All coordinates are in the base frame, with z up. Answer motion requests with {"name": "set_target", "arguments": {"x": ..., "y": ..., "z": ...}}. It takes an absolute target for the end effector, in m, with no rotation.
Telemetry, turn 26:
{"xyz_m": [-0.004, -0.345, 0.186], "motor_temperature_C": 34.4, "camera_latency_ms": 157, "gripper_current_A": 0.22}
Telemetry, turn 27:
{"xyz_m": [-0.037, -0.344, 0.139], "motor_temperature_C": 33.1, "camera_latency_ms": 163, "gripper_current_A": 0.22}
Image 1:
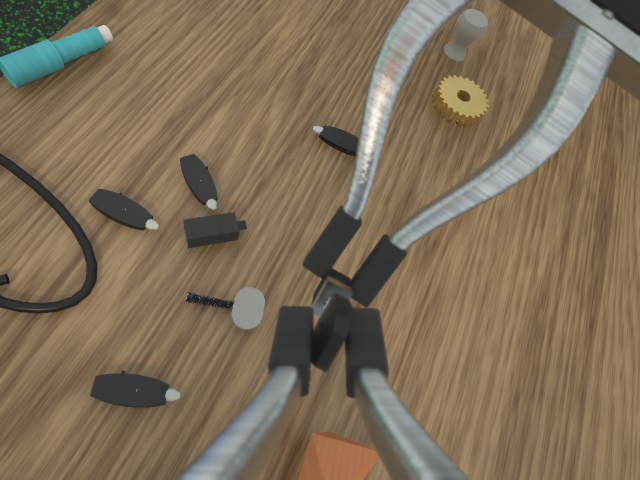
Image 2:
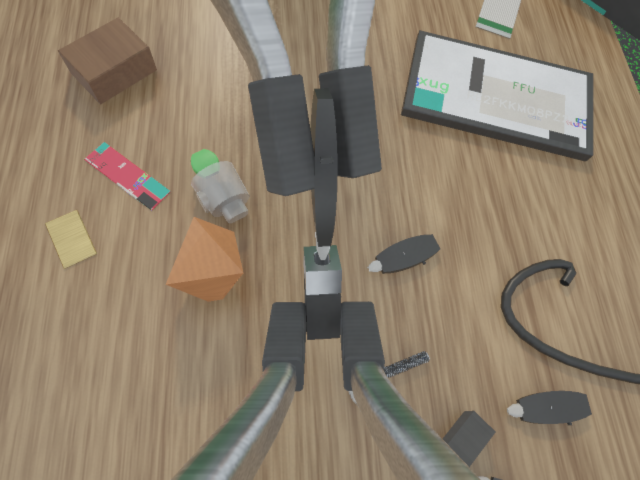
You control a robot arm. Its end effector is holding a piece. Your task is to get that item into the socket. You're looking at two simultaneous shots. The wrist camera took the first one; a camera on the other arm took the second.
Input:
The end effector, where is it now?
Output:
[-0.037, -0.344, 0.139]
